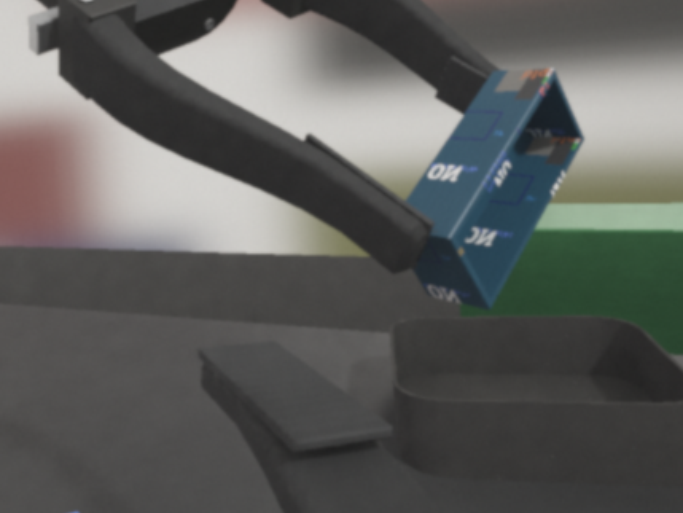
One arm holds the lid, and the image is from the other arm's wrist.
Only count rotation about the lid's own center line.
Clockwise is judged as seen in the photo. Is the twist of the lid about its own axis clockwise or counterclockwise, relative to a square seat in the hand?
counterclockwise

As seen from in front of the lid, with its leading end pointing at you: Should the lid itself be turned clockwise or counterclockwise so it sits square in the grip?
clockwise

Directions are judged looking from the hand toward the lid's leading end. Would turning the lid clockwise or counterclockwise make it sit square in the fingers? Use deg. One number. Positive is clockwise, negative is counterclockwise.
-21.2

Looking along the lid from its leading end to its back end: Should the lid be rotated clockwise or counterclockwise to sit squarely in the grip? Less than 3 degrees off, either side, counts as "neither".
clockwise
